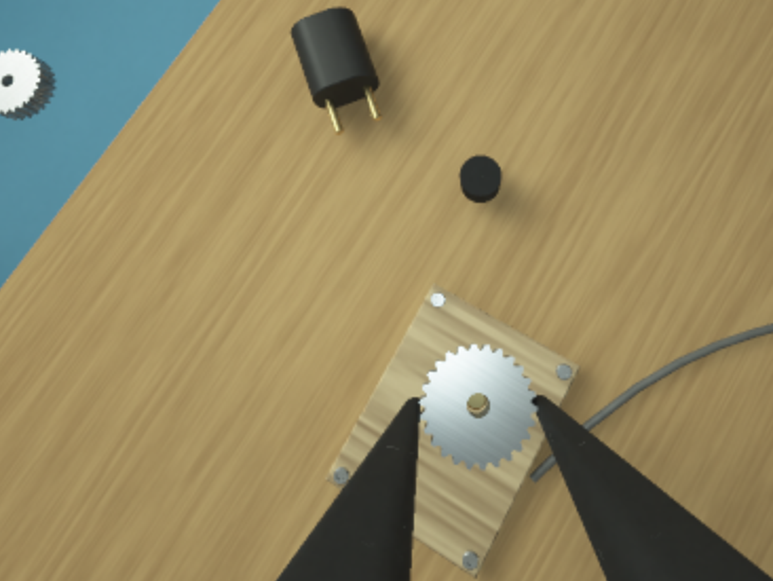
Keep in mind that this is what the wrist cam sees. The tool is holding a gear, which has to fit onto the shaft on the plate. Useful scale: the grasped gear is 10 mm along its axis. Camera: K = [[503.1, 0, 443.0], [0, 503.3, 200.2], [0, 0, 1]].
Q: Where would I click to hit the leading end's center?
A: [475, 401]
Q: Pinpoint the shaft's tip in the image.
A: [475, 399]
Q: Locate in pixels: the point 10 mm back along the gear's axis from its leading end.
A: [478, 405]
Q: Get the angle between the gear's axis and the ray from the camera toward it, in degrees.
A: 8 degrees
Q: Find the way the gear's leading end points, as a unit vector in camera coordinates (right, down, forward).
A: [-0.01, 0.26, 0.97]
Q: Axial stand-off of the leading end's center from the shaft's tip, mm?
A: Unclear when looking along the axis: about 0 to 8 mm. A look from the side would help.
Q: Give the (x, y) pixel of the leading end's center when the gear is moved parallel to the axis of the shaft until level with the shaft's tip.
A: [475, 399]
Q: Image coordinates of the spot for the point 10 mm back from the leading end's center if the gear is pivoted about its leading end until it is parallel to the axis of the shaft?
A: [475, 407]
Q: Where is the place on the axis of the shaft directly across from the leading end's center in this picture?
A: [475, 401]
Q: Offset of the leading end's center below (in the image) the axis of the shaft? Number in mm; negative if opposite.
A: 0.0
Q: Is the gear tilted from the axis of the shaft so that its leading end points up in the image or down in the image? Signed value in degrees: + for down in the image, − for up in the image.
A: 3
